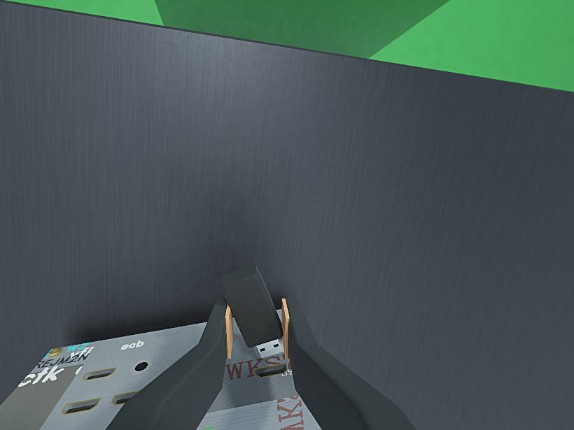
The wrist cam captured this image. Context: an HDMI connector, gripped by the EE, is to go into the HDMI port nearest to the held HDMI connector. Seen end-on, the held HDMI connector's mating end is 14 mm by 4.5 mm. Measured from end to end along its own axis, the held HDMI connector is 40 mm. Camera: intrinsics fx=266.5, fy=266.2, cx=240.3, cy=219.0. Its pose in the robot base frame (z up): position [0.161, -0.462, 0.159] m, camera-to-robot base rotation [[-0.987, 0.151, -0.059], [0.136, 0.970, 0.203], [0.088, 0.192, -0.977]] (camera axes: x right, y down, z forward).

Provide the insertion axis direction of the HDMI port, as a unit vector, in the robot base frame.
[0.00, 1.00, 0.00]

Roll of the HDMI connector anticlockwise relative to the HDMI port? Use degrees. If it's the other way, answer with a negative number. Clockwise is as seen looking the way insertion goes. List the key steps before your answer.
Across its leading end, its midline runs from x=257, y=356 to x=287, y=347
Matched to the HDMI port, that would run from x=257, y=358 to x=287, y=345
So it's rolled about 8° clockwise
Answer: -8

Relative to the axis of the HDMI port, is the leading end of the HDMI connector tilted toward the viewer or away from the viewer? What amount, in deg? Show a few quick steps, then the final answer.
Leading end at x=272, y=351
30 mm back along its center line: x=247, y=294
If it were straight, that would be at x=264, y=289
The difference has a component of 0.8 px toward the viewer
At about 1.14 px/mm, that's 0.8 / 1.14 = 0.7 mm
Its tail end leans asin(0.7 / 30) = 1° that way, so its leading end points away from the viewer
Answer: away, 1°

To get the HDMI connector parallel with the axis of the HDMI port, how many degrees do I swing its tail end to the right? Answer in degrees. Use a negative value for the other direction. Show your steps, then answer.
Leading end at x=272, y=351
30 mm back along its center line: x=247, y=294
If it were straight, that would be at x=264, y=289
The difference has a component of 17.4 px to the left
At about 2.4 px/mm, that's 17.4 / 2.4 = 7.2 mm
Its tail end leans asin(7.2 / 30) = 14° that way, so its leading end points to the right
Answer: 14

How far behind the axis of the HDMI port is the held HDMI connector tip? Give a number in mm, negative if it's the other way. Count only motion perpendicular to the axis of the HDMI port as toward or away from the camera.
0.0

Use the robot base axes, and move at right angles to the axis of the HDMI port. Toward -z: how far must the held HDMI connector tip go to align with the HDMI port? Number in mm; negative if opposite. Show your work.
Move to the right ≈ -1.6 mm, along [-0.99, 0.00, 0.11]
Move away from the viewer ≈ 0.0 mm, along [-0.11, 0.00, -0.99]
z: -1.6 × 0.11 + 0.0 × -0.99 = -0.2 mm
Answer: 0.2

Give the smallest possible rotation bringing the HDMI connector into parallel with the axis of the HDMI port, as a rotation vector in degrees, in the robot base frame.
[0, 0, -14]

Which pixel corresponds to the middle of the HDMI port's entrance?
x=271, y=370

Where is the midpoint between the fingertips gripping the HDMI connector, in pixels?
x=257, y=317

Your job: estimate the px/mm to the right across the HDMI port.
2.2

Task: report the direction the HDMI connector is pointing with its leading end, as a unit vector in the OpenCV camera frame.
[0.37, 0.90, 0.21]

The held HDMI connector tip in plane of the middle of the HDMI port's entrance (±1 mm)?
no

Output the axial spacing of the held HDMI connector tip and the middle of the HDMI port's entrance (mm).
9.6 mm

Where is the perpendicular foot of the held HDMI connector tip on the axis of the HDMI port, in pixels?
x=268, y=352

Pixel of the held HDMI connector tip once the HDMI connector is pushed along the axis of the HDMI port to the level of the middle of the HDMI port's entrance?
x=274, y=370
